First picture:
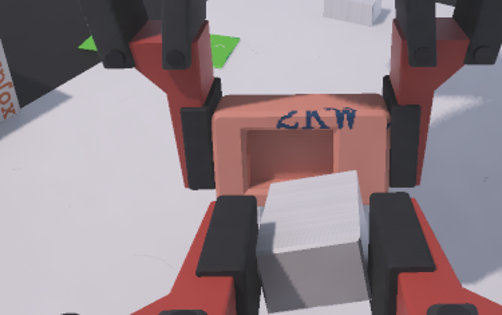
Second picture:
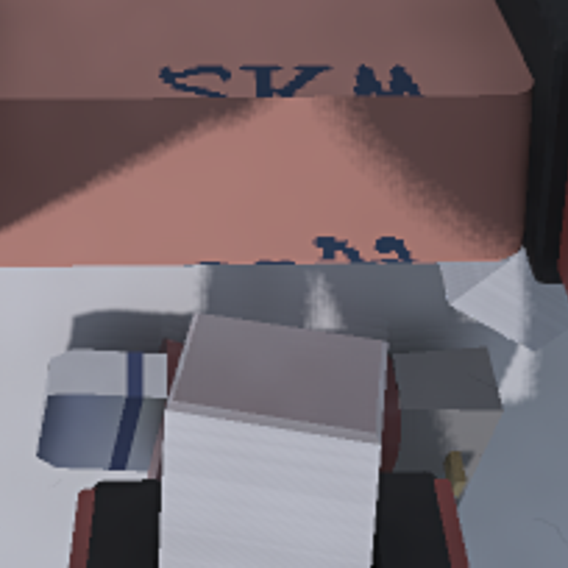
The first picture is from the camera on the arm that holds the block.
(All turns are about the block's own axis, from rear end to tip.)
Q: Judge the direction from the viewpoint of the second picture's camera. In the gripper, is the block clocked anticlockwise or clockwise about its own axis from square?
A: clockwise
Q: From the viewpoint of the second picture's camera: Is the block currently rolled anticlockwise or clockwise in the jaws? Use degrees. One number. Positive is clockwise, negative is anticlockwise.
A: 10.2
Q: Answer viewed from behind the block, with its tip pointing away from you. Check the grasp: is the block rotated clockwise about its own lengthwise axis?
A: no
